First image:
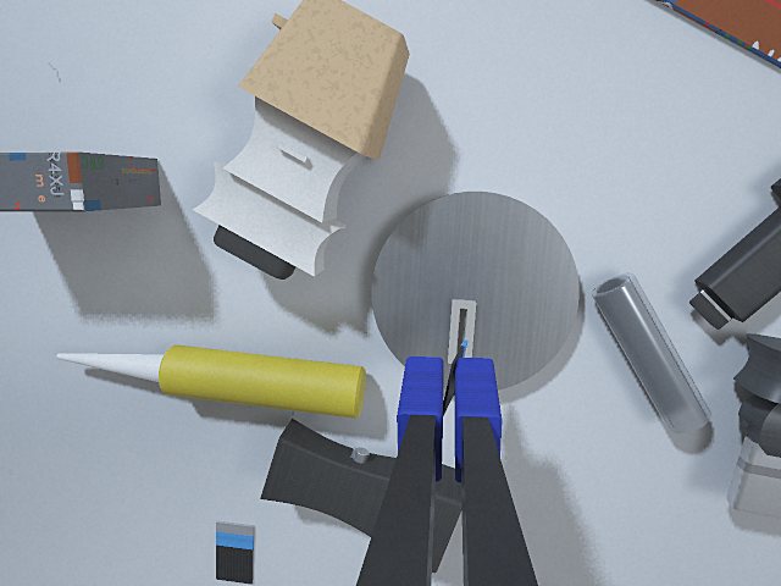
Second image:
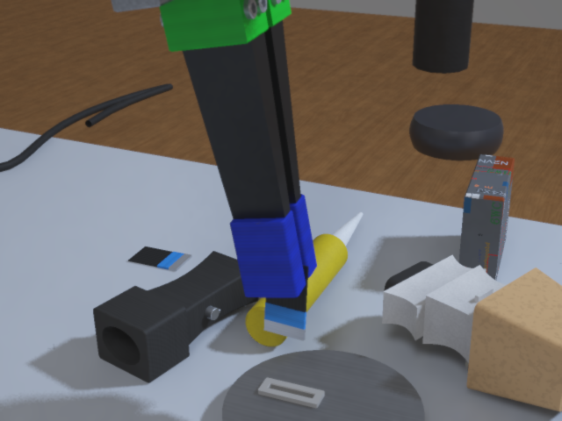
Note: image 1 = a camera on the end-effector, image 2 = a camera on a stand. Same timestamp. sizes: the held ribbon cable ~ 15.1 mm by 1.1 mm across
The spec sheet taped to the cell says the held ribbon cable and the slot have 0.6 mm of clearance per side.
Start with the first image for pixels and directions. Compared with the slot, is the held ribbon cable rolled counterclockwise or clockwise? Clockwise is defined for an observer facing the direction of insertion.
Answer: Clockwise
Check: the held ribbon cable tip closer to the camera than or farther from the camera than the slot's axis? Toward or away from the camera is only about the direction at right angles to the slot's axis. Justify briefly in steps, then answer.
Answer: The first image: tip at (462,360), slot at (461,333)
The second image: tip at (284,334), slot at (291,390)
Let g be the gap along the axis, d the offset away from the first image's camera, and s the offset to the right in the first image
s ≈ -0.3 mm
In the first image it looks 8.0 mm out along the axis: 0.26 g + 0.96 d = 8.0
In the second image it looks 18.2 mm out along the axis: 0.8 g + 0.15 d - 0.59 s = 18.2
Solving: g = 22.1 mm, d = 2.4 mm
Answer: Farther
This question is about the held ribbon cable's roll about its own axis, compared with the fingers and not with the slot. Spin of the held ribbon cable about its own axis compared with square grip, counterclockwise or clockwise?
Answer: Clockwise
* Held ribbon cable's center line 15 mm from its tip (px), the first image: (454,377)
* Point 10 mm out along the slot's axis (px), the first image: (462,341)
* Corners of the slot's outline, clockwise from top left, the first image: (460,309), (467,309), (463,356), (456,356)
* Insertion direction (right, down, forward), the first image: [0.11, -0.19, 0.98]
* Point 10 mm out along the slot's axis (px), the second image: (290,366)
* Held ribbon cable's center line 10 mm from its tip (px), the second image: (285,307)
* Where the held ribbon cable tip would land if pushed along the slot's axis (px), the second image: (285,389)
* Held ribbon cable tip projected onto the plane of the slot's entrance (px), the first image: (461,339)
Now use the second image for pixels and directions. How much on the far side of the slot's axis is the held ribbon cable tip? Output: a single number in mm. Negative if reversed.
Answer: 0.8
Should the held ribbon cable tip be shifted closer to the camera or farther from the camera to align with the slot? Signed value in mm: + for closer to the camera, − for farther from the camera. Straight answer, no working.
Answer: 0.8
